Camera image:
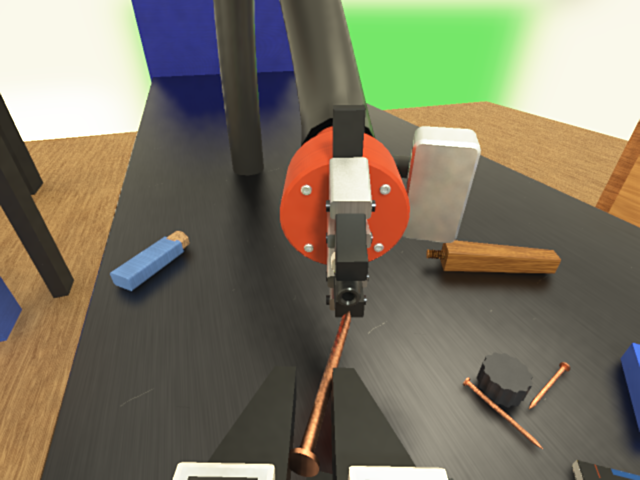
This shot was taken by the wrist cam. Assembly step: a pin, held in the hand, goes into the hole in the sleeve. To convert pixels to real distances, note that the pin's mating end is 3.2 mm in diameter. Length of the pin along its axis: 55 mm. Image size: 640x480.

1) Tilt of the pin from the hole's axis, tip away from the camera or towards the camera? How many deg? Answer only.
11° away

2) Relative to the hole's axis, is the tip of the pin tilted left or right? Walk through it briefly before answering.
Tip at (348, 311)
50 mm back along its center line: (308, 442)
If it were straight, that would be at (362, 471)
The difference has a component of 49.9 px left
At about 4.54 px/mm, that's 49.9 / 4.54 = 11.0 mm
Its tail end leans asin(11.0 / 50) = 13° that way, so its tip points right
Answer: Right

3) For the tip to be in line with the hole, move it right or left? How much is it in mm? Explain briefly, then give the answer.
Tip at (348, 311), hole at (348, 298)
Gap along the axis ≈ 6.9 mm
Pushed straight in, it lands at (347, 297)
Its miss has a component of 0.8 px left
Scale that way ≈ 2.76 px/mm
Offset = 0.8 / 2.76 = 0.3 mm
Answer: 0.3 mm right

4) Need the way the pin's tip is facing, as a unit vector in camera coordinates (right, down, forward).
[0.25, -0.38, 0.89]

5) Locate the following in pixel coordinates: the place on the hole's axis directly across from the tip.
(349, 311)

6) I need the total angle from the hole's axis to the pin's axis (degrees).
17
